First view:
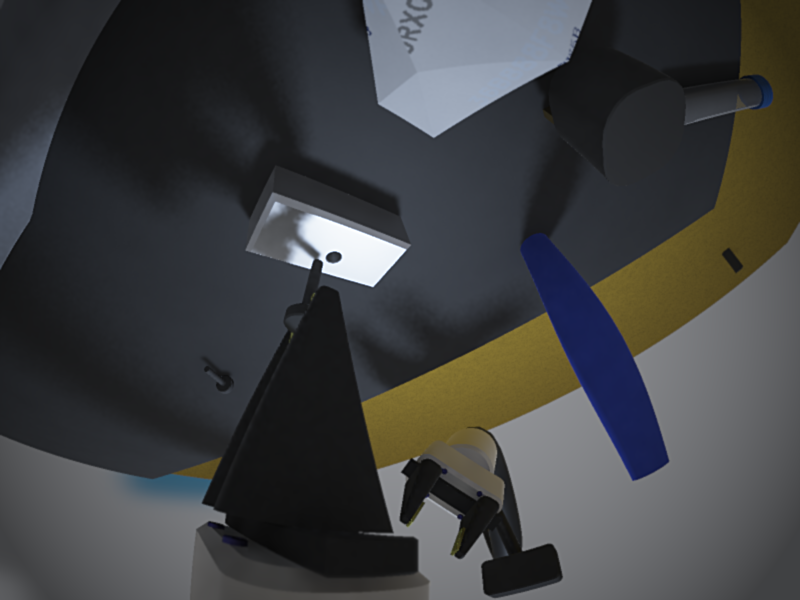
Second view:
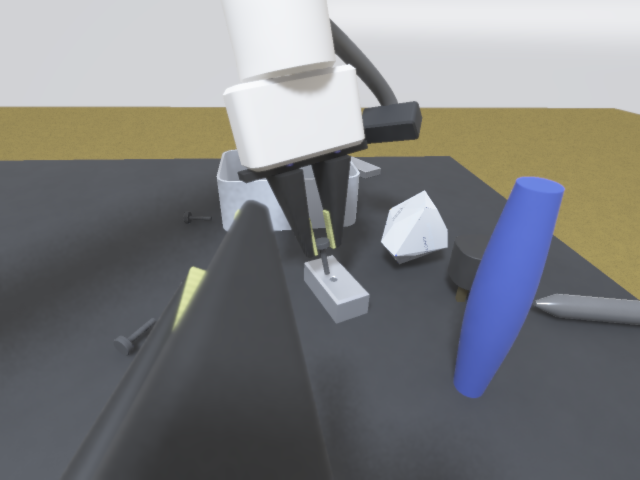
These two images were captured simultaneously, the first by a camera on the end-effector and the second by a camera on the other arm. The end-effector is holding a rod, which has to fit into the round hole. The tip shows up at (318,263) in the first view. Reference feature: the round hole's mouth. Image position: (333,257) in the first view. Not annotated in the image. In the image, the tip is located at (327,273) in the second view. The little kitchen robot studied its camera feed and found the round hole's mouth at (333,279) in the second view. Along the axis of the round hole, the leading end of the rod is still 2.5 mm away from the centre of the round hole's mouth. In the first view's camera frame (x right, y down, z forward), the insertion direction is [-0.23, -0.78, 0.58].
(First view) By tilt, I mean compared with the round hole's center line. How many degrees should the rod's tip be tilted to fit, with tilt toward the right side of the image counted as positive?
-14°
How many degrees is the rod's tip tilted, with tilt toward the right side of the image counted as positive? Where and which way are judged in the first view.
14°
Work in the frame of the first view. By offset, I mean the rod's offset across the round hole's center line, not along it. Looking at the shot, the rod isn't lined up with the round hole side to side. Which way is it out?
Left
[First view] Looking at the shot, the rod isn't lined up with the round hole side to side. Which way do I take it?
Right
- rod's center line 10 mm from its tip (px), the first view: (312,283)
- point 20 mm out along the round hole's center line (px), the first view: (340,299)
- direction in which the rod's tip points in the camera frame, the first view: [0.02, -0.78, 0.62]
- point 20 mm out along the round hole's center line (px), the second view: (334,257)
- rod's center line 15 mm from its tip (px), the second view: (323,256)
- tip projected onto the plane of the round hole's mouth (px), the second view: (327,276)
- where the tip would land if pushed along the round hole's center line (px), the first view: (317,258)
